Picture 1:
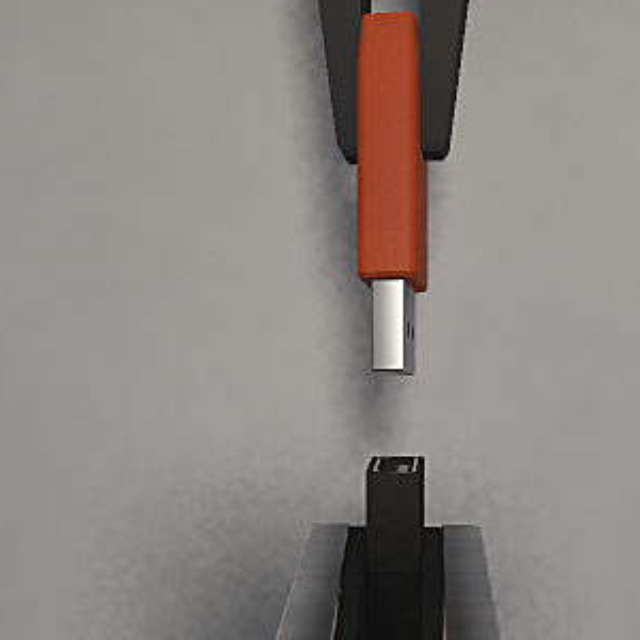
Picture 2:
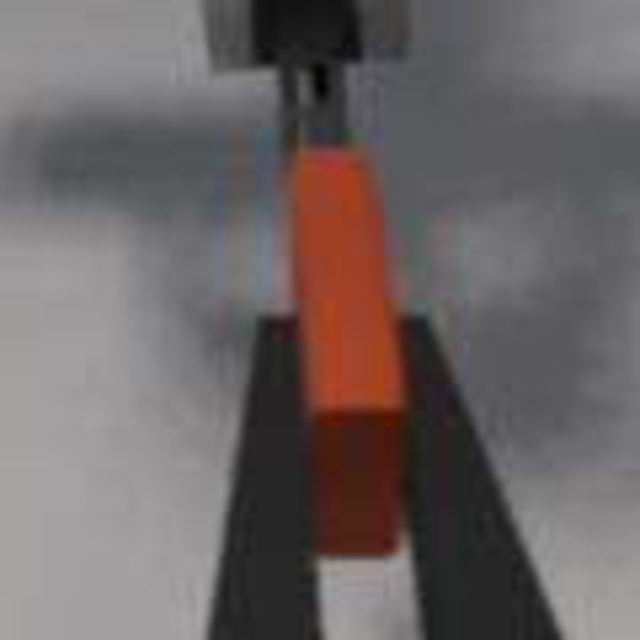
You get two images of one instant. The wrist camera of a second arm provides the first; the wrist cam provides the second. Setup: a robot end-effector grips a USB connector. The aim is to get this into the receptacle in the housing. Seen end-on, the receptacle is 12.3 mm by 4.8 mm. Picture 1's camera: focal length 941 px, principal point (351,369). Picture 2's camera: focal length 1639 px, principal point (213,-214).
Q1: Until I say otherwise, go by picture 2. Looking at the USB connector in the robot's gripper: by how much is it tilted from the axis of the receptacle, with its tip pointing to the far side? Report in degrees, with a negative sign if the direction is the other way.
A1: -6

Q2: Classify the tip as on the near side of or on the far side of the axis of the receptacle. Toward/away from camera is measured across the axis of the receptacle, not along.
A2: near side

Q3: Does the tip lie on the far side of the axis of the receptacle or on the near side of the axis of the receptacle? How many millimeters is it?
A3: near side, 2 mm
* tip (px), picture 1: (394,373)
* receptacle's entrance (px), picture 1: (396,464)
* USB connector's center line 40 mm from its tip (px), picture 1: (394,83)
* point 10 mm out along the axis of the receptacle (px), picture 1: (395,391)
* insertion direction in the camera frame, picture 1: [0.01, 1.00, 0.05]
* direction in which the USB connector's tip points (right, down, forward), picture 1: [0.00, 1.00, -0.06]
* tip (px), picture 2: (320,150)
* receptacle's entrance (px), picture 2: (313,113)
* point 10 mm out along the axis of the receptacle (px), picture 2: (318,153)
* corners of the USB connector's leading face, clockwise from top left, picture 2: (300,100), (343,100), (340,199), (297,199)
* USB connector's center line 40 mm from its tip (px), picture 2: (350,423)
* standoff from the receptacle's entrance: 13 mm
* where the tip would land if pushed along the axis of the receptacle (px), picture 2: (314,99)
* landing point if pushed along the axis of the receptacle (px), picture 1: (394,466)

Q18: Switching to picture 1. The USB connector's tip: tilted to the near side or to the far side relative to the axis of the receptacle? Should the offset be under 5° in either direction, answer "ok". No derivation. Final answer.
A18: near side

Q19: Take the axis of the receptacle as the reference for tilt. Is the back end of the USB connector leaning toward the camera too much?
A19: No
